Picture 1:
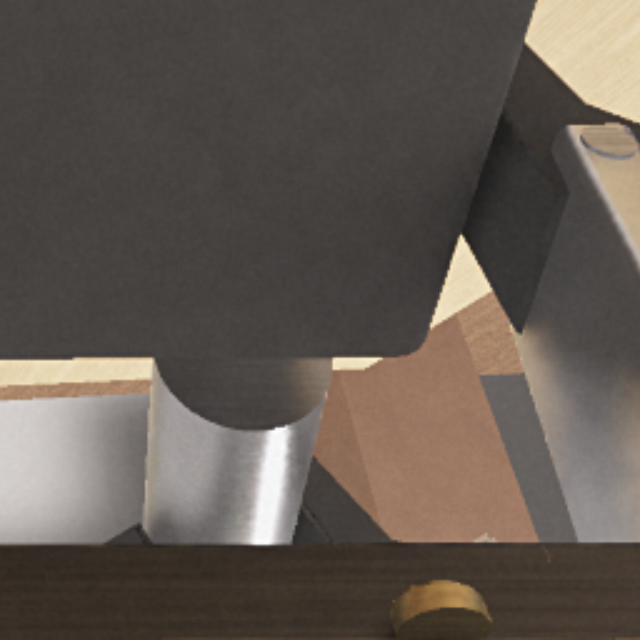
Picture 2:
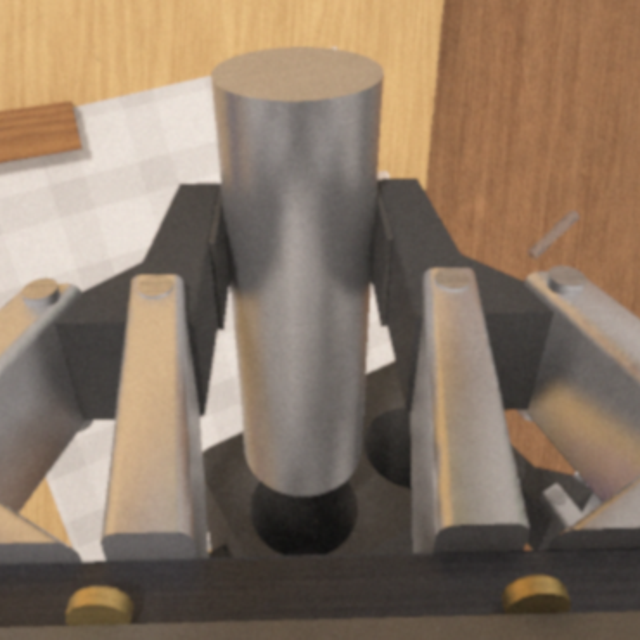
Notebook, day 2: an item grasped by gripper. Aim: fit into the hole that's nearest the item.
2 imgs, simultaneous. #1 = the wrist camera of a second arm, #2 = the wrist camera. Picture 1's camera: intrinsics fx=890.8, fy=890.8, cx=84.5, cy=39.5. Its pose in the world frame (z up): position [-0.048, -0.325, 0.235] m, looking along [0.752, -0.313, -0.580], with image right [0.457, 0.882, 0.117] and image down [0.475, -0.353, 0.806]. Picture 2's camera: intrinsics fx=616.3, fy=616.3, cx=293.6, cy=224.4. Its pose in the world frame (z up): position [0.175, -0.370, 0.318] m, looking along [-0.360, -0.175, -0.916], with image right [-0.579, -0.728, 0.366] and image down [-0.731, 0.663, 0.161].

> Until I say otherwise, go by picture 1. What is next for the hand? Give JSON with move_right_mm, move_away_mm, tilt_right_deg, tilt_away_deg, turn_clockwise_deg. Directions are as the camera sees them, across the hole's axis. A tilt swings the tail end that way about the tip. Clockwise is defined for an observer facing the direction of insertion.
{"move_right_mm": 0.0, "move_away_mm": 0.1, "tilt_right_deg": 0, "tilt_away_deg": 0, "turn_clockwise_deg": 0}
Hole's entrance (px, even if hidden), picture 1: x=257, y=240
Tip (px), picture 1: x=241, y=349
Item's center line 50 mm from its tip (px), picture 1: x=216, y=520
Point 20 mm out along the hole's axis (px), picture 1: x=243, y=334
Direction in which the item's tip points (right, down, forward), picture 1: [-0.01, -0.82, -0.57]
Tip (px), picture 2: x=303, y=443
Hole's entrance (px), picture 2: x=303, y=506
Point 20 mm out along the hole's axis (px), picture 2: x=303, y=453
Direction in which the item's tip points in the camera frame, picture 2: [0.02, 0.85, 0.52]
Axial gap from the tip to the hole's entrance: 23.5 mm
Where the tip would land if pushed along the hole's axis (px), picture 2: x=304, y=506
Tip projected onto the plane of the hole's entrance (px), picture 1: x=257, y=241
